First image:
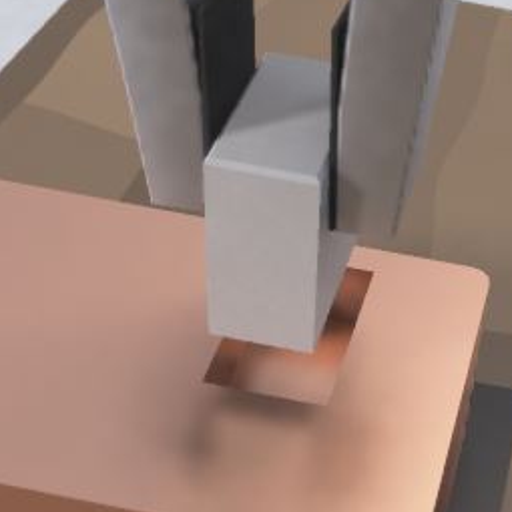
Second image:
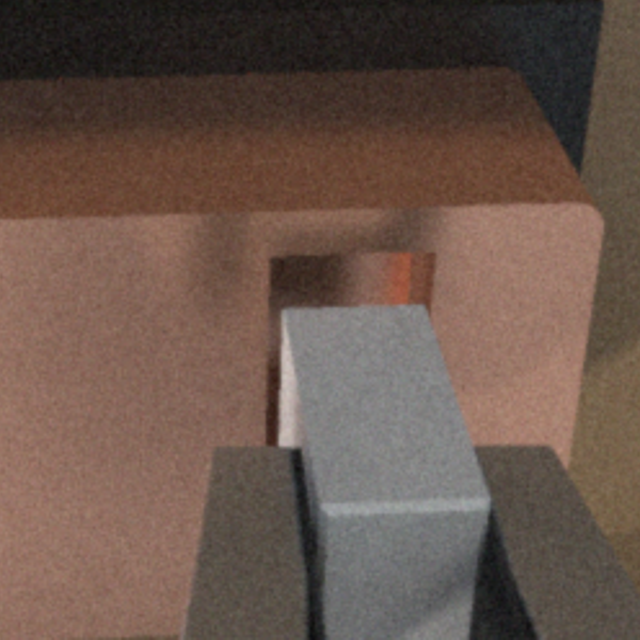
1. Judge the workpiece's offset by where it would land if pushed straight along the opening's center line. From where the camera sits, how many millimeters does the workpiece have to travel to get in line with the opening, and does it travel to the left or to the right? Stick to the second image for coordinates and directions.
0.9 mm, to the right

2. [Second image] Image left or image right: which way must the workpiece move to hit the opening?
Image right

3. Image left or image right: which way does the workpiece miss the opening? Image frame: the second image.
Image left
